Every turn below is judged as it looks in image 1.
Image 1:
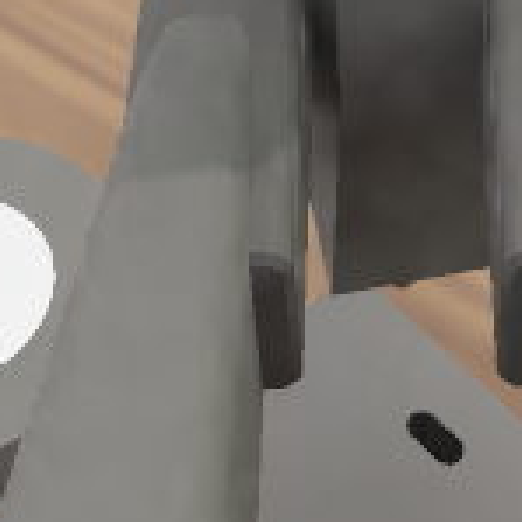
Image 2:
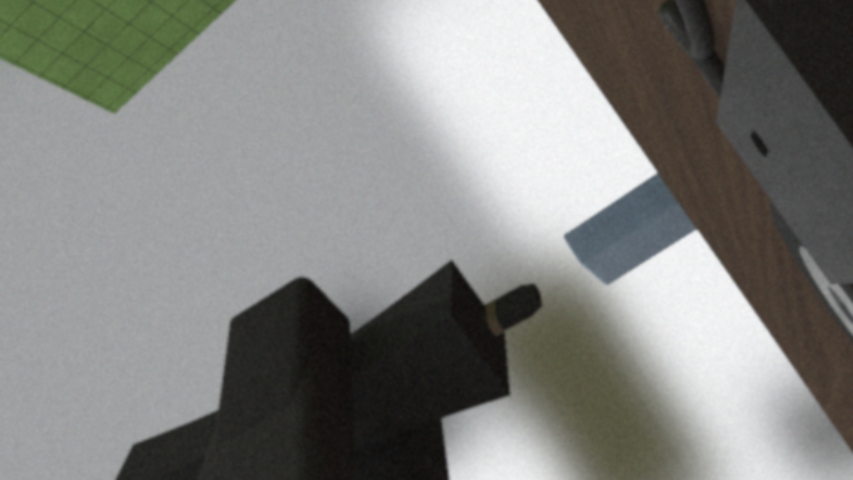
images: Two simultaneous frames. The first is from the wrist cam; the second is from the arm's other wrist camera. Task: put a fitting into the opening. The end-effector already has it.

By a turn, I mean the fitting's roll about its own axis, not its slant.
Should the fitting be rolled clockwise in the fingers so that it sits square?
Yes
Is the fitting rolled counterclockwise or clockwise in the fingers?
Counterclockwise
